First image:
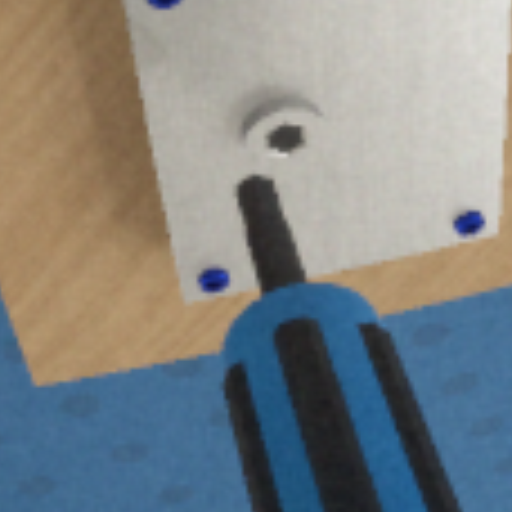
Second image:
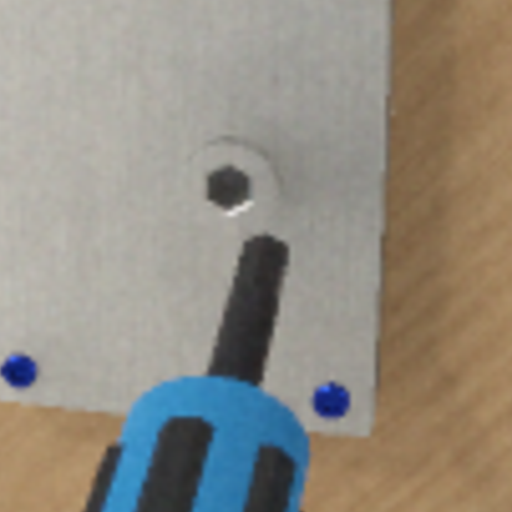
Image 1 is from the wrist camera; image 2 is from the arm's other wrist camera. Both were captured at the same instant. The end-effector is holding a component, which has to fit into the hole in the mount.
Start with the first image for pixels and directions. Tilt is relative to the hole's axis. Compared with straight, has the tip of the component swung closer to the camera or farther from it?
farther

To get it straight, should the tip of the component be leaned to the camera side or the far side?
Lean it 13° to the camera side.

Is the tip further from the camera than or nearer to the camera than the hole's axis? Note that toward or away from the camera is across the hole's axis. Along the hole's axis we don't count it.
Nearer

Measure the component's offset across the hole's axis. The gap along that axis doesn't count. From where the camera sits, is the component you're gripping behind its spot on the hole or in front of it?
In front

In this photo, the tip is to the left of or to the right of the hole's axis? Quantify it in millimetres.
6.2 mm left

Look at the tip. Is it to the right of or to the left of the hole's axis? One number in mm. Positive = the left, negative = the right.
6.2
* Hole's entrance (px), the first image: (286, 140)
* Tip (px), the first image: (254, 189)
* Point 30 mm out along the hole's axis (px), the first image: (335, 300)
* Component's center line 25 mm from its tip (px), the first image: (289, 302)
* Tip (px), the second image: (266, 250)
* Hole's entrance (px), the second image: (228, 190)
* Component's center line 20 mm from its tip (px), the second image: (238, 360)
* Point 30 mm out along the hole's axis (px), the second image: (178, 294)
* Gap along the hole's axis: 10.7 mm
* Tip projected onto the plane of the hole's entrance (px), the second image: (279, 215)
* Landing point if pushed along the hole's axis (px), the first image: (239, 135)

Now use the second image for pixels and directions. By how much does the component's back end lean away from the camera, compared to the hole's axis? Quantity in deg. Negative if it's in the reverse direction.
12
